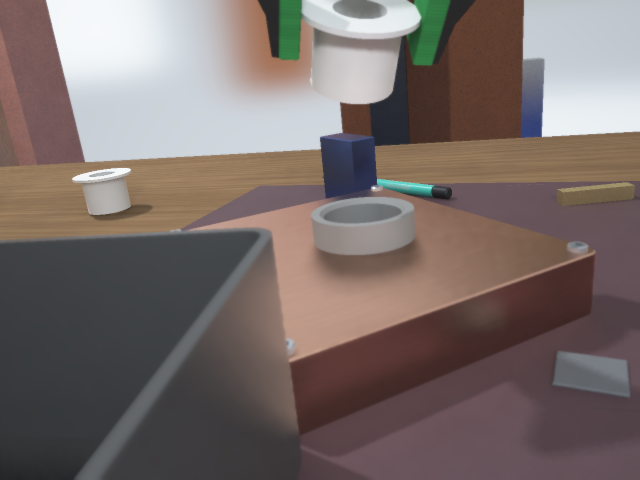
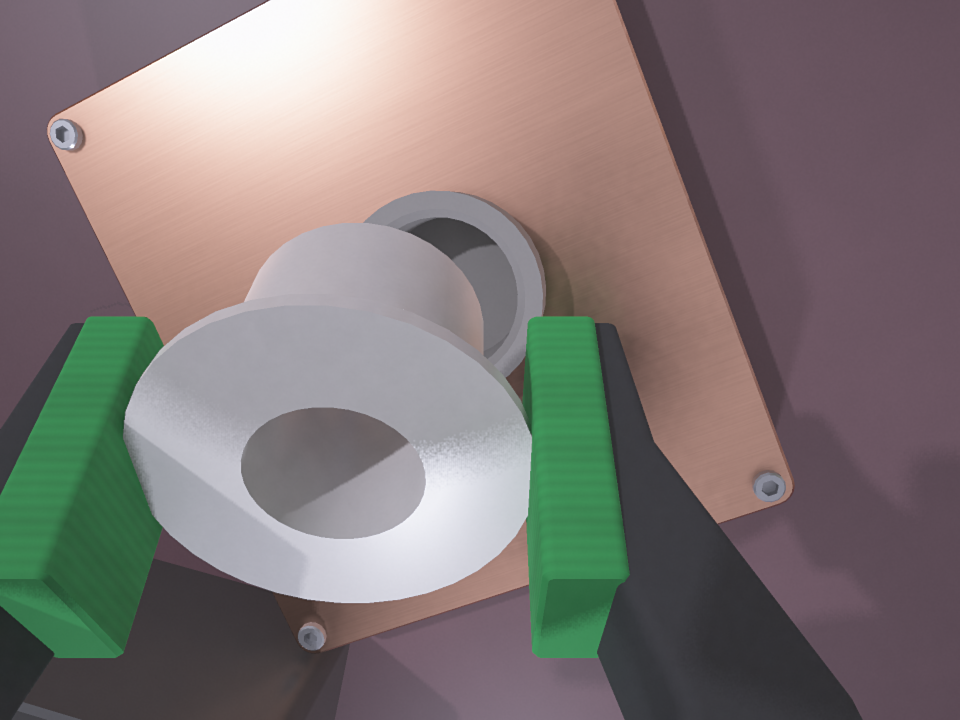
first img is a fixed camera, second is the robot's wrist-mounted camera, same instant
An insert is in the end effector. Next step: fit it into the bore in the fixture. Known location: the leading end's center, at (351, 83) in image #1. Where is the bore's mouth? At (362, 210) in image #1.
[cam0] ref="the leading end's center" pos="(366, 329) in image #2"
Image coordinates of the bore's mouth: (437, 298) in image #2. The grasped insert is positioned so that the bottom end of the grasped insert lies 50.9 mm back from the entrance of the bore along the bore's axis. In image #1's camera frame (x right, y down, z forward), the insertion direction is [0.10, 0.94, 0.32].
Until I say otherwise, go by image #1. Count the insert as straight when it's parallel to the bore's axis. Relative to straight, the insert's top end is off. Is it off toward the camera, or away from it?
toward
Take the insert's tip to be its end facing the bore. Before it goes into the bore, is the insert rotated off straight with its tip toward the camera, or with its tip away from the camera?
It's rotated with its tip away from the camera.
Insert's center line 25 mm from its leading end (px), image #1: (358, 18)
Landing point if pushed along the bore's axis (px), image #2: (437, 289)
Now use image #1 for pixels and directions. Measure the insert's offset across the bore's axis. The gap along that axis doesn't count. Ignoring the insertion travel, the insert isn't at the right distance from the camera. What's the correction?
Bring it closer to the camera.
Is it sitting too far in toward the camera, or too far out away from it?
Too far out away from it
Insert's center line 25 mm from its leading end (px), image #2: (339, 455)
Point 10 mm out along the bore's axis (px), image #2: (427, 304)
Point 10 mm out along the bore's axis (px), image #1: (360, 186)
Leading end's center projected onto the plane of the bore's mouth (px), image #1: (361, 209)
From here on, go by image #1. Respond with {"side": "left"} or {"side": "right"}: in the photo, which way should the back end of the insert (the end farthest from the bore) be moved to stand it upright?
{"side": "left"}
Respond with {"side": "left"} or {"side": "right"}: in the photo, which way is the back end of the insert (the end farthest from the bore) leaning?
{"side": "right"}
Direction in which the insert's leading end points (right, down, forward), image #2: [0.00, -0.59, 0.80]
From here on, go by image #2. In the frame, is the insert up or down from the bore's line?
It's up from the line in the frame.
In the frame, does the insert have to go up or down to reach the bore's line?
It has to go down in the frame.
